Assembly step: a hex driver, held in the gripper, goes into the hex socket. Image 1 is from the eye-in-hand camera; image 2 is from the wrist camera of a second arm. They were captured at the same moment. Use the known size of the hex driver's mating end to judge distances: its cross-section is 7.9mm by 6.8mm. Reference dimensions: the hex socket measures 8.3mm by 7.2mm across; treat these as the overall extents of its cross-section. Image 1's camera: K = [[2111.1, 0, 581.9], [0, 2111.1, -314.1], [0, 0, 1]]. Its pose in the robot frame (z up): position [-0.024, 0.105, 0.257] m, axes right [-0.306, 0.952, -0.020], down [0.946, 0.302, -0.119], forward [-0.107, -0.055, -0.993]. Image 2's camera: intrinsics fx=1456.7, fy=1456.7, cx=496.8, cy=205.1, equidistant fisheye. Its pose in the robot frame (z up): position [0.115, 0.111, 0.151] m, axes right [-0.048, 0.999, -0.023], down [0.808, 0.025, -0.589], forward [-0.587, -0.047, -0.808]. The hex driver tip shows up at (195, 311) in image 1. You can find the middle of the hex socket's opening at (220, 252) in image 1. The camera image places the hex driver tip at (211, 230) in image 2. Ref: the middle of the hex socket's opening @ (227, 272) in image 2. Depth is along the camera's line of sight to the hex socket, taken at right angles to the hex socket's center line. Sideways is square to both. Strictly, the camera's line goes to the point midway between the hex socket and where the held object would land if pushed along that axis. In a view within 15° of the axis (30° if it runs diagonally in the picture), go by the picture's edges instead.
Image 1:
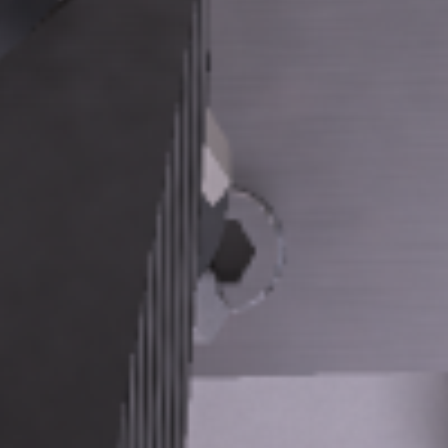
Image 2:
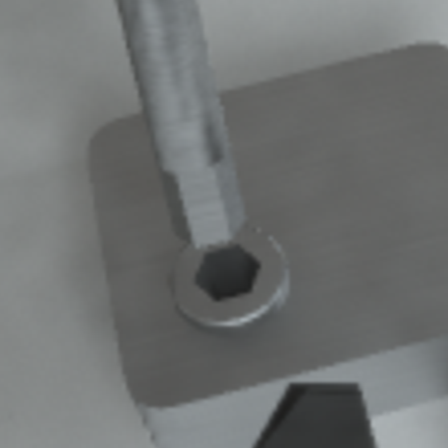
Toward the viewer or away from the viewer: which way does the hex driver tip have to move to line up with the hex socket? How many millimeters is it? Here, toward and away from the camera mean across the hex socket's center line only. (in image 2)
away, 4 mm
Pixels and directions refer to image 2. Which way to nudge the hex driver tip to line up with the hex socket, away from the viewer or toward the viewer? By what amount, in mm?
away, 4 mm
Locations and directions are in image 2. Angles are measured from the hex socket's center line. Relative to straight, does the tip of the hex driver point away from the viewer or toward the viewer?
toward
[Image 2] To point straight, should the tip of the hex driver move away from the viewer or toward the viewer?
away
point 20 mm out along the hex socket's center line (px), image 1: (184, 280)
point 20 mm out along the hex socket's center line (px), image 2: (195, 168)
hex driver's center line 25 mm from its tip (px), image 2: (162, 25)
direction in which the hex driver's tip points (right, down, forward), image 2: [0.09, 0.82, 0.57]
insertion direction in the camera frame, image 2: [0.02, 0.59, 0.81]
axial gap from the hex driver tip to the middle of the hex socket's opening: 14 mm
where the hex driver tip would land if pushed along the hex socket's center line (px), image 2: (233, 301)
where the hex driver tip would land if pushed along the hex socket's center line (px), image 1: (220, 289)
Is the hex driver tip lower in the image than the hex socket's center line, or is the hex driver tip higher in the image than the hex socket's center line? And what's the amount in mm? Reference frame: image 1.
lower, 4 mm
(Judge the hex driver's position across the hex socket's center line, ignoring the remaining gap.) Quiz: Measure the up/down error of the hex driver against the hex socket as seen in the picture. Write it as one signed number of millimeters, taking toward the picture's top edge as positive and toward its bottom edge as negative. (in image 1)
-4 mm
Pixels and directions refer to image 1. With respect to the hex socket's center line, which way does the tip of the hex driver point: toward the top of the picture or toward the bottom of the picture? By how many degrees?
down, 19 degrees
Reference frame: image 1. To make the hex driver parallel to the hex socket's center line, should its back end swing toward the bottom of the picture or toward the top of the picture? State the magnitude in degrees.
down, 19 degrees
